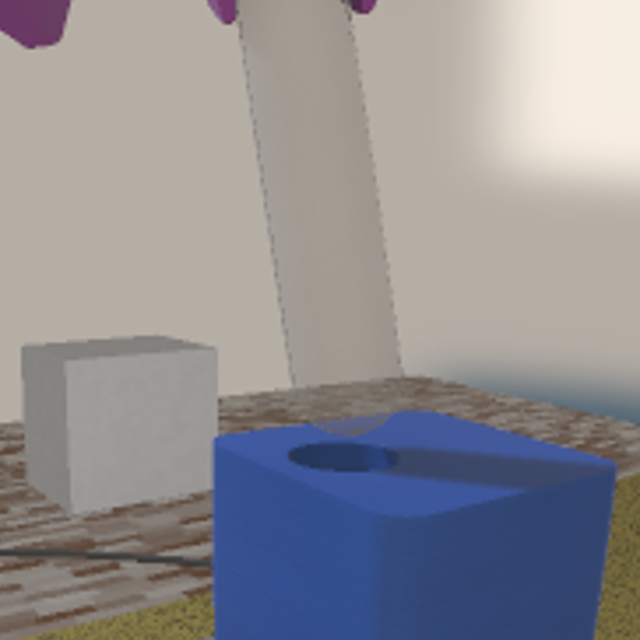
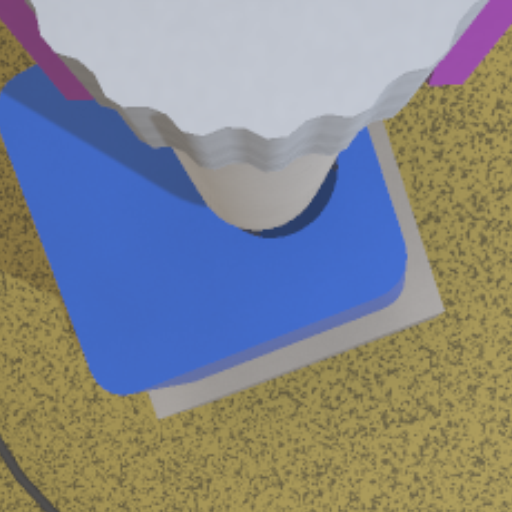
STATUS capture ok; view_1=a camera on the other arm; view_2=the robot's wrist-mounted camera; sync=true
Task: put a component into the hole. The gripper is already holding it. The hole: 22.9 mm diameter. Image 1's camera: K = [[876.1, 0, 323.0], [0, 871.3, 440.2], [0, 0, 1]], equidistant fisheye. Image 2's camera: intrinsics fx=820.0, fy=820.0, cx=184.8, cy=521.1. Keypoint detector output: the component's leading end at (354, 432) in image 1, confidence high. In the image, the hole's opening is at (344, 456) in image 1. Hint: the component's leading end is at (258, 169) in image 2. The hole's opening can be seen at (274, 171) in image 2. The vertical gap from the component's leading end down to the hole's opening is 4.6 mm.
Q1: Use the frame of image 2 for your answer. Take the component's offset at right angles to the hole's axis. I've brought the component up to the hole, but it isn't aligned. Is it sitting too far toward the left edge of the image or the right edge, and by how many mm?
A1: The left edge, 2 mm

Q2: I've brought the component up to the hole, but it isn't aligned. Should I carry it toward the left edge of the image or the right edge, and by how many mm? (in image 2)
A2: The right edge, 2 mm
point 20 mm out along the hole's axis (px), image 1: (347, 357)
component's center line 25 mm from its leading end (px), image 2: (258, 145)

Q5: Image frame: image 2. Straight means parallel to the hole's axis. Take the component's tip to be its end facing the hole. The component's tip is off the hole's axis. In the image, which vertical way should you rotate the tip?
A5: Down

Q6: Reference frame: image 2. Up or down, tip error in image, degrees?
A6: Up 3°
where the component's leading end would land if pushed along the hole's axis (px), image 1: (353, 455)

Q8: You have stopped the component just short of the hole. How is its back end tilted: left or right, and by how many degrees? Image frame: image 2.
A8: Right, 9°

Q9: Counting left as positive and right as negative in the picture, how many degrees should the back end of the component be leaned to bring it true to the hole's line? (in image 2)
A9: 9°
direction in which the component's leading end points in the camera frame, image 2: [0.09, -0.27, 0.96]
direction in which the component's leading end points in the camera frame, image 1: [0.14, 0.96, 0.22]
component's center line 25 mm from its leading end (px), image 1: (337, 308)
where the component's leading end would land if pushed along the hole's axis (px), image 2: (262, 174)
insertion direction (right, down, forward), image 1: [-0.03, 0.97, 0.24]

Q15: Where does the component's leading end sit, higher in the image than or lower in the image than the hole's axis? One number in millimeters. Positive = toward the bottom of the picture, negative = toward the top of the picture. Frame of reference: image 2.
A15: 0
